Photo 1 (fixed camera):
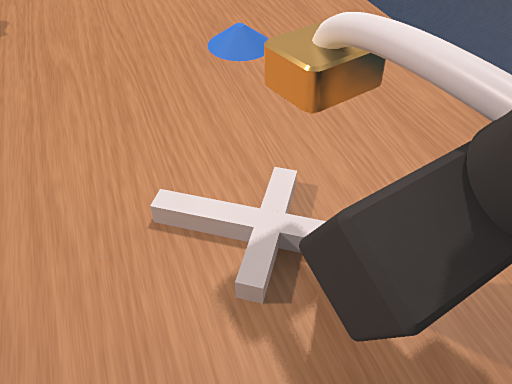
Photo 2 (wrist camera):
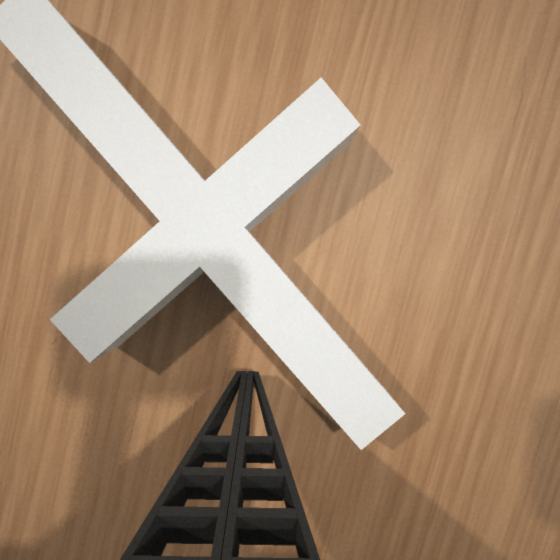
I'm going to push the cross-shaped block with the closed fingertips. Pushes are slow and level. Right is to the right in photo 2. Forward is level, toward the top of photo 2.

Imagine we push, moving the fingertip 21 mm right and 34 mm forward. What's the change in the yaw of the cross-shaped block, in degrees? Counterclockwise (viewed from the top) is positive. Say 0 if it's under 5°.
20
